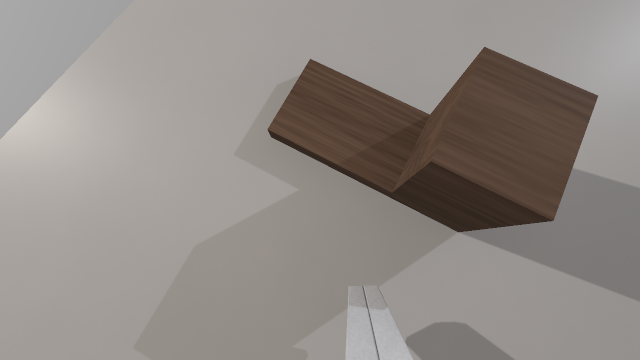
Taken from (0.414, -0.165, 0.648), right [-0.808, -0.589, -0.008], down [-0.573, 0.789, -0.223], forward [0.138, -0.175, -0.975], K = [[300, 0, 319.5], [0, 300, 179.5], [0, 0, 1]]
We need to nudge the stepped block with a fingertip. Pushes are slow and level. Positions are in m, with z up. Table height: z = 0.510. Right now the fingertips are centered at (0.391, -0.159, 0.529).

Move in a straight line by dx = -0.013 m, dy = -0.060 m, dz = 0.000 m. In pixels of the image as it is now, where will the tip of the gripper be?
(472, 192)

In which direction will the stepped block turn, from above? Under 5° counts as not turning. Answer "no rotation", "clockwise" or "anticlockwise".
anticlockwise

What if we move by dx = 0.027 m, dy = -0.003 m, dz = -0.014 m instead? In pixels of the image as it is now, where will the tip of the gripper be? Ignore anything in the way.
(310, 251)
